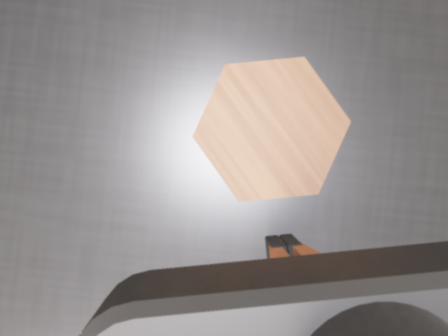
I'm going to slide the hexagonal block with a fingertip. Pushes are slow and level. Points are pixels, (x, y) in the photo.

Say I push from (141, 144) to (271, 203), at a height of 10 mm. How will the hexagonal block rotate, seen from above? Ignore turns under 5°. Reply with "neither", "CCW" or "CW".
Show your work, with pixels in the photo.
In the photo, it goes mostly right.
The center of mass is at (269, 129).
The push's line passes below the center of mass.
Pushing right, below the center of mass, turns it counterclockwise.
Answer: CCW
